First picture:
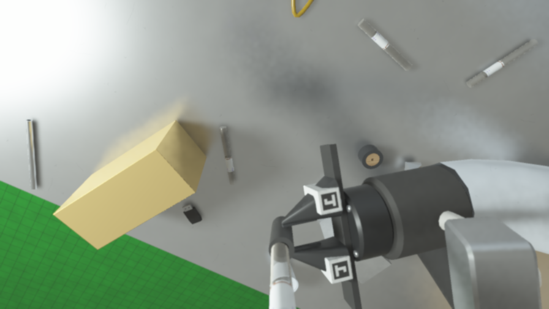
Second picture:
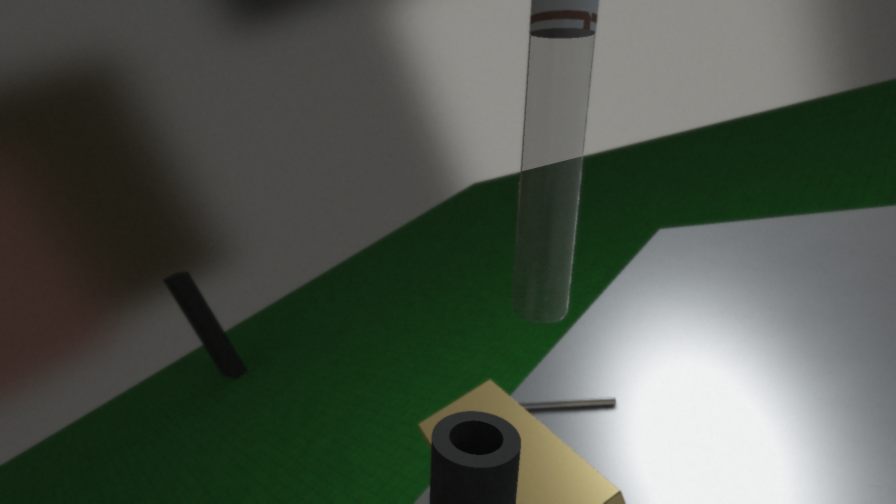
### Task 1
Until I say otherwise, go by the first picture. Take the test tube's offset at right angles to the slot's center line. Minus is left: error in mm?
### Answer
-1.1 mm
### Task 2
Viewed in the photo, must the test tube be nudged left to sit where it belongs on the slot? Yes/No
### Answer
No
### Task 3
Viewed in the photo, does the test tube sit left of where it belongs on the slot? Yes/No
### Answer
Yes
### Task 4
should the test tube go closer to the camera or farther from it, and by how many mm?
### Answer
farther from the camera, 10.0 mm
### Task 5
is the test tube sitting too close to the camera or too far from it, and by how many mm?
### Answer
too close to the camera, 10.0 mm
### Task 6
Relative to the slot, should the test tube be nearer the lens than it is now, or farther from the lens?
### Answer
Farther
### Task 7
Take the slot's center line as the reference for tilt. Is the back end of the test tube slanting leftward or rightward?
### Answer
It slants rightward.
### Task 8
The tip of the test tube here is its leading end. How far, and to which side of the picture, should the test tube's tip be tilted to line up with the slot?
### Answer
1.7° to the right
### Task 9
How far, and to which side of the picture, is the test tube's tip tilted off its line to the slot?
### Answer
1.7° to the left
